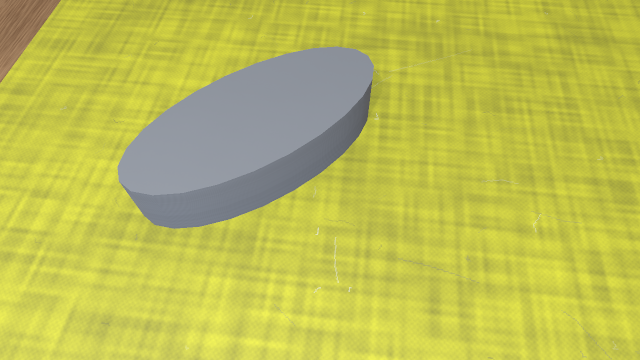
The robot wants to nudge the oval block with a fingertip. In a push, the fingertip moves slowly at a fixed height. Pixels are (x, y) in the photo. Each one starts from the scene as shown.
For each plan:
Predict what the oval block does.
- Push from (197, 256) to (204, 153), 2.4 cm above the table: It slides, and turns clockwise by about 15° (seen from above).
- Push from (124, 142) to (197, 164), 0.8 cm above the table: It slides, and turns counterclockwise by about 20° (seen from above).
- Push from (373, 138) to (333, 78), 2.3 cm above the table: It slides, and turns counterclockwise by about 20° (seen from above).
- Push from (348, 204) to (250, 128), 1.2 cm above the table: It slides along with almost no turn.
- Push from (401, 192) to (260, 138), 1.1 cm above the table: It slides along with almost no turn.
